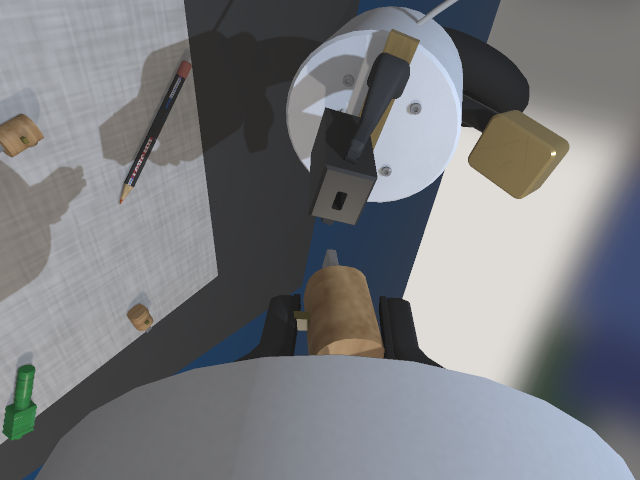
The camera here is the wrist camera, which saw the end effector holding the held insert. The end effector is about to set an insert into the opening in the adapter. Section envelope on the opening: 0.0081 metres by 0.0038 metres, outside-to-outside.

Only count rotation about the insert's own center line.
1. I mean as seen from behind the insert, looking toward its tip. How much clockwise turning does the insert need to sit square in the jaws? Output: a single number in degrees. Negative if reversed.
-13

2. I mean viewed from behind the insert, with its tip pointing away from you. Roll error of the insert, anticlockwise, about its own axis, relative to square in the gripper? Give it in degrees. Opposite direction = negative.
-13

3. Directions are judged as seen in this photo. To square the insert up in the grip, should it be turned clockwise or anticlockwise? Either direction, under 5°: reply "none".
Anticlockwise

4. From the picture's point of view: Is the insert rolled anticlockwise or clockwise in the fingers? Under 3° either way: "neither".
Clockwise
